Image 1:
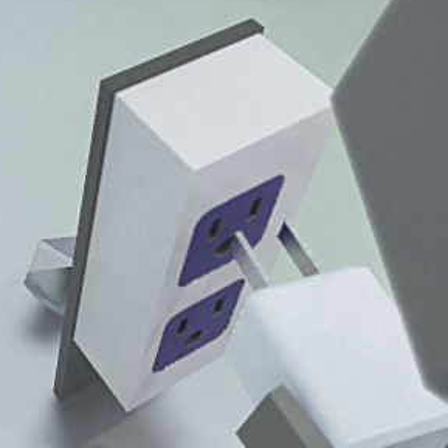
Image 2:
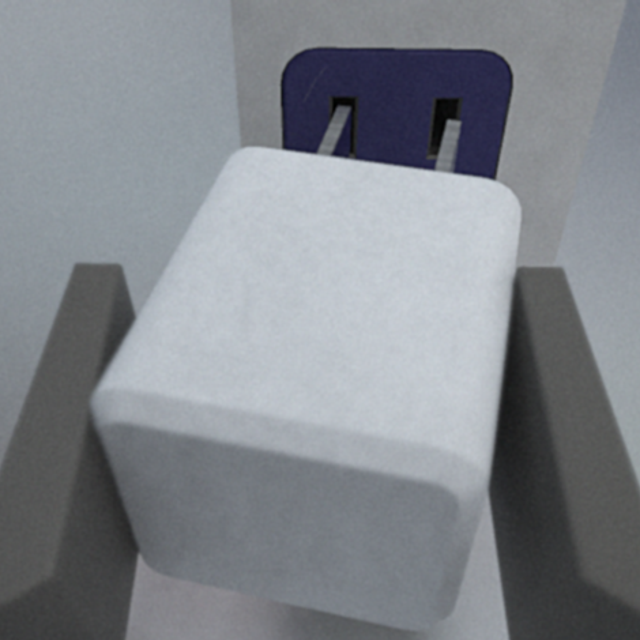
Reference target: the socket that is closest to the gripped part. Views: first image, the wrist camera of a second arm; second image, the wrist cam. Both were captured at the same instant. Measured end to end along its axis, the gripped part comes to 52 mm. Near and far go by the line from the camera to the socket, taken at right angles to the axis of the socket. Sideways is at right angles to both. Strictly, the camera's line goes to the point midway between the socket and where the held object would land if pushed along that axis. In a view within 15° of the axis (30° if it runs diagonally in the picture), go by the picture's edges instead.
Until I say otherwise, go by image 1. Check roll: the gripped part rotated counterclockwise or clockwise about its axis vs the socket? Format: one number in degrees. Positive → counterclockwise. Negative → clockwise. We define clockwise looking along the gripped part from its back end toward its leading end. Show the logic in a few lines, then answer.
Across its leading end, its midline runs from [225, 252] to [279, 238]
Matched to the socket, that would run from [225, 252] to [279, 238]
So it's rolled about 0°
So: 0
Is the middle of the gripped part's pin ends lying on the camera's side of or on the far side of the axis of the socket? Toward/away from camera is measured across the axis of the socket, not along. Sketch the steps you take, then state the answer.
Image 1: leading end at [252, 245], socket at [230, 232]
Image 2: leading end at [394, 174], socket at [390, 165]
Let g be the gap along the axis, d the offset away from image 1's camera, and s the offset to the right in image 1
s ≈ 1.5 mm
In image 1 it looks 5.5 mm out along the axis: 0.93 g + 0.36 d = 5.5
In image 2 it looks 1.1 mm out along the axis: 0.52 g + 0.77 d - 0.38 s = 1.1
Solving: g = 6.9 mm, d = -2.5 mm
So: camera's side
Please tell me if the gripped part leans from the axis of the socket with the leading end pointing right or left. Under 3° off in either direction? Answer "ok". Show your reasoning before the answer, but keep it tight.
Leading end at [252, 245]
30 mm back along its center line: [325, 359]
If it were straight, that would be at [352, 345]
The difference has a component of 29.5 px left
At about 4.73 px/mm, that's 29.5 / 4.73 = 6.2 mm
Its back end leans asin(6.2 / 30) = 12° that way, so its leading end points right
So: right
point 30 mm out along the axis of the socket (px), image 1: [325, 328]
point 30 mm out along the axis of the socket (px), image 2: [407, 318]
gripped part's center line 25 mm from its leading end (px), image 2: [351, 310]
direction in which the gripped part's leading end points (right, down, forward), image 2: [0.23, -0.73, 0.64]
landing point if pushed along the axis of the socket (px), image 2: [391, 145]
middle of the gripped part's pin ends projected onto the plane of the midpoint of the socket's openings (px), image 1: [232, 225]
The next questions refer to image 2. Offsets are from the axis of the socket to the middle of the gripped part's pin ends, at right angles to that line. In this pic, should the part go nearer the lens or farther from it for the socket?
Farther
